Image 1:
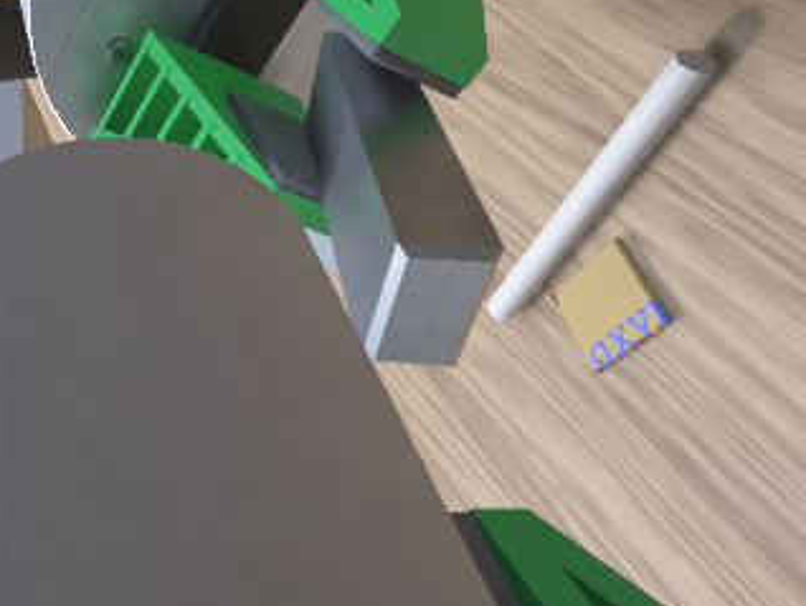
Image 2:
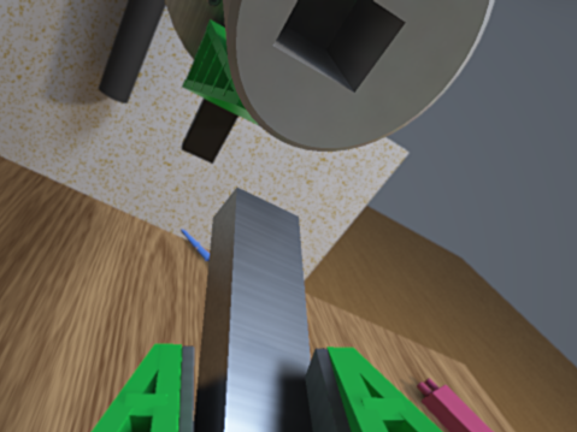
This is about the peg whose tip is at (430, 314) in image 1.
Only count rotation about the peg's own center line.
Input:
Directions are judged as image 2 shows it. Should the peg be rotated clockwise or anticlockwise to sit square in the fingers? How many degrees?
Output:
Anticlockwise, 26°
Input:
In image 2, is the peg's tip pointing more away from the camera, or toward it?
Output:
Away
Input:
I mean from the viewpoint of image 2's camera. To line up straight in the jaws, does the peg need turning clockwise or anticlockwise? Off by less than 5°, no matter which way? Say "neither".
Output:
Anticlockwise
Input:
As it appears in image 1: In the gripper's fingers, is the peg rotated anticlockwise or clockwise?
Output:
Anticlockwise
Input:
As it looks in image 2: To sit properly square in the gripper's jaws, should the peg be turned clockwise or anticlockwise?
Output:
Anticlockwise
